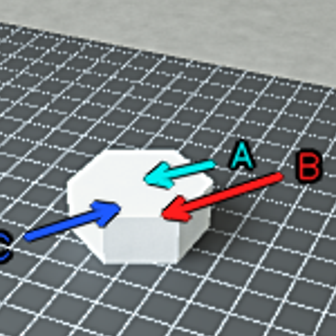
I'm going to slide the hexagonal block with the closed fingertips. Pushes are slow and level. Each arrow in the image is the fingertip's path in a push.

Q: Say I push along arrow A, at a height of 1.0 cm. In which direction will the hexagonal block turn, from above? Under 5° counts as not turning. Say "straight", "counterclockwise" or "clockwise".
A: counterclockwise

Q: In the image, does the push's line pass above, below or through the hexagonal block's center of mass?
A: Above it

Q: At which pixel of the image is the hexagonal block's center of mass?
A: [139, 204]

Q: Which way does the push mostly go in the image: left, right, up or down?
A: left

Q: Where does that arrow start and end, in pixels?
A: From [211, 164] to [149, 179]
